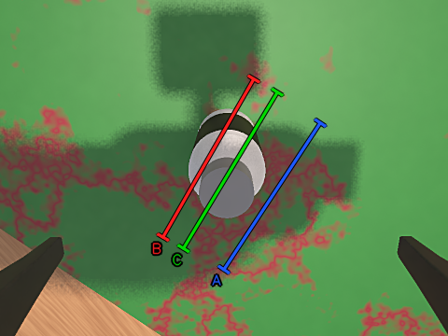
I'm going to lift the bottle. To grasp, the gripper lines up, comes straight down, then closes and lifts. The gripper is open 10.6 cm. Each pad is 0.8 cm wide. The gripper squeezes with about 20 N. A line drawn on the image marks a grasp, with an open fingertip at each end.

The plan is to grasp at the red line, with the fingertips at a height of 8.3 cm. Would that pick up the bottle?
No.
